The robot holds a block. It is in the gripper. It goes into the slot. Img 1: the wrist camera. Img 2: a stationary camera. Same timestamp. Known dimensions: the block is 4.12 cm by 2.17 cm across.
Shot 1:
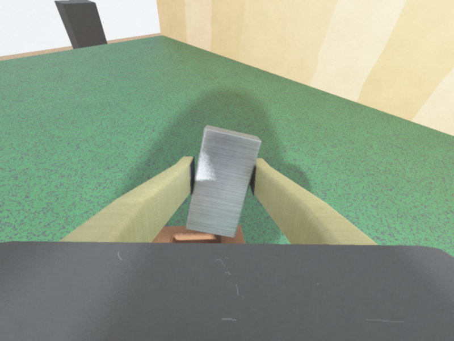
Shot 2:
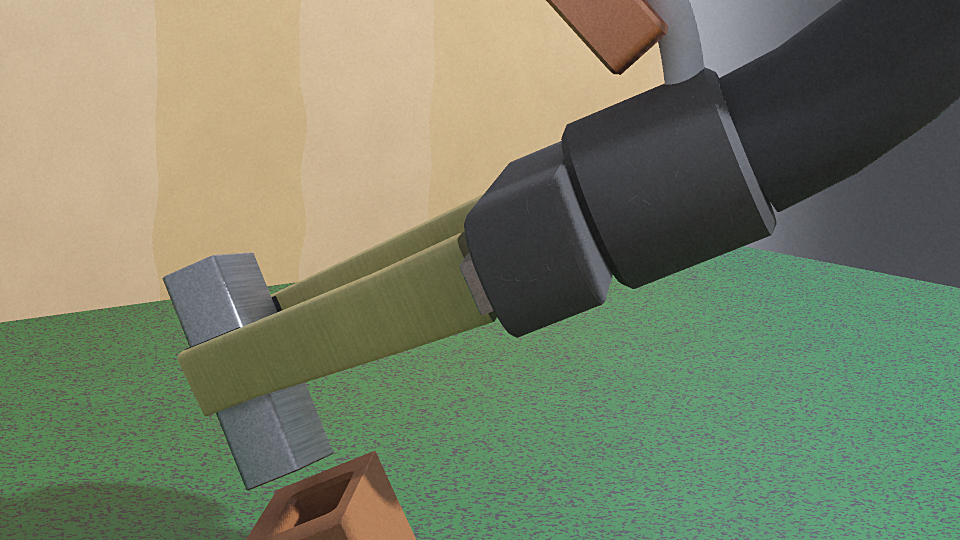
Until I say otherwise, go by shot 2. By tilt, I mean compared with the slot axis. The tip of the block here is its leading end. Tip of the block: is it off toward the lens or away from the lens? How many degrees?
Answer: Toward the lens, 11°
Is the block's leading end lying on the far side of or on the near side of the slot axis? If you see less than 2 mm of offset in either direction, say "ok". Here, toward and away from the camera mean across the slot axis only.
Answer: far side
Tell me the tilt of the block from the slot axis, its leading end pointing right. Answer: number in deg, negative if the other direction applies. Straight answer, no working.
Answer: -3
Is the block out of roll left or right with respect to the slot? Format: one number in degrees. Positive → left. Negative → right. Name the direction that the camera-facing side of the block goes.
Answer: 4
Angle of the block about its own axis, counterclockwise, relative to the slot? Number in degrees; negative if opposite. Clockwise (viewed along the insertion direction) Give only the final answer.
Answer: -4
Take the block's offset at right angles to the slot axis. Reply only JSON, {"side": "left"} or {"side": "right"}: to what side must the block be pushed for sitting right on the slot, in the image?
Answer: {"side": "right"}
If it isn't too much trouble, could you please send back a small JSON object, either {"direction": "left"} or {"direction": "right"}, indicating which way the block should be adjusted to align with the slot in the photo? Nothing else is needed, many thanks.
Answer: {"direction": "right"}
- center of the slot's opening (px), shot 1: (197, 241)
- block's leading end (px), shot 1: (210, 226)
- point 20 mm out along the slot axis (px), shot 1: (196, 220)
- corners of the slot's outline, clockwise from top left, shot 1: (173, 233), (221, 232), (223, 249), (169, 251)
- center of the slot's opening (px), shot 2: (312, 502)
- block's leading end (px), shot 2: (291, 471)
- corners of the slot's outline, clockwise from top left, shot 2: (295, 494), (350, 472), (330, 510), (271, 534)
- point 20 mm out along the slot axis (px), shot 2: (288, 452)
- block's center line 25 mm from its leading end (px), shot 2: (265, 407)
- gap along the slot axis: 10.5 mm
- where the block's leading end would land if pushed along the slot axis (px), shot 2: (303, 497)
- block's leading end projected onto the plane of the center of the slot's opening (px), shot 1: (210, 236)
